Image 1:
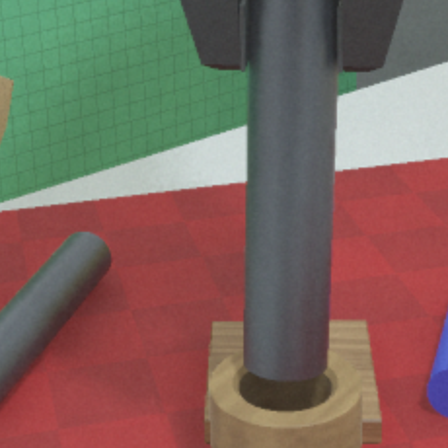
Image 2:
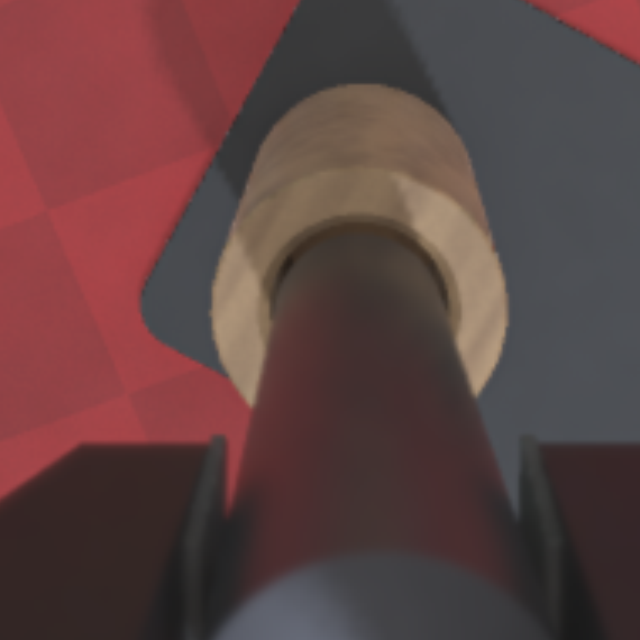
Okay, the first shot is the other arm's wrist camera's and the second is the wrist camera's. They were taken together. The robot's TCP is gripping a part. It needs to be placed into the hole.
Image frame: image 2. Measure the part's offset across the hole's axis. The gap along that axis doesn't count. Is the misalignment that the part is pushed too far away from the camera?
No

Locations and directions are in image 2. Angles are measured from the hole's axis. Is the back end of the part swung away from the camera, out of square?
No

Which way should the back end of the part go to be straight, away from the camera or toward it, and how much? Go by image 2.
Away from the camera, 7.0 degrees.
